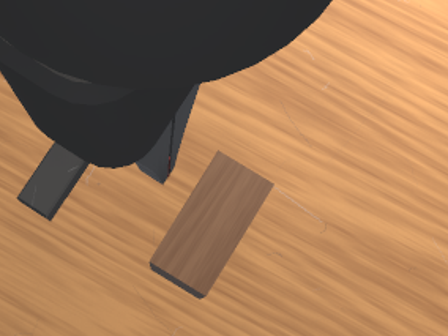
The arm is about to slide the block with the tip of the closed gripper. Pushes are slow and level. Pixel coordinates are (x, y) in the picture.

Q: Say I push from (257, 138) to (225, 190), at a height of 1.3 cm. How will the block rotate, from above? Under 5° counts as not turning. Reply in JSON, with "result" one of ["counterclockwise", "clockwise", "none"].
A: {"result": "none"}
